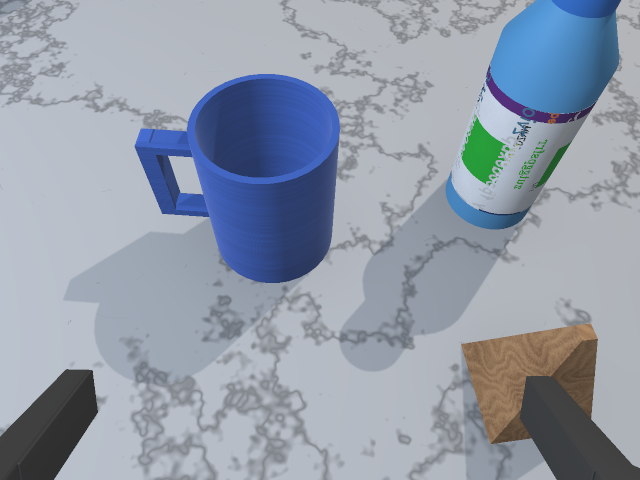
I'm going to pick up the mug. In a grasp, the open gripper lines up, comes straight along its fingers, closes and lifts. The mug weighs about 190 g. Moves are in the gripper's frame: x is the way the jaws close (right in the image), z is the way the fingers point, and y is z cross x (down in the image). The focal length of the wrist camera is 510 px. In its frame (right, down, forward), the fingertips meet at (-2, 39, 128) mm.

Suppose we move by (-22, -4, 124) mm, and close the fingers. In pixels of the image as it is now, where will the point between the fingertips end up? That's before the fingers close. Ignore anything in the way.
(266, 234)

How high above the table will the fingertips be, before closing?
53 mm

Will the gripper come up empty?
Yes.
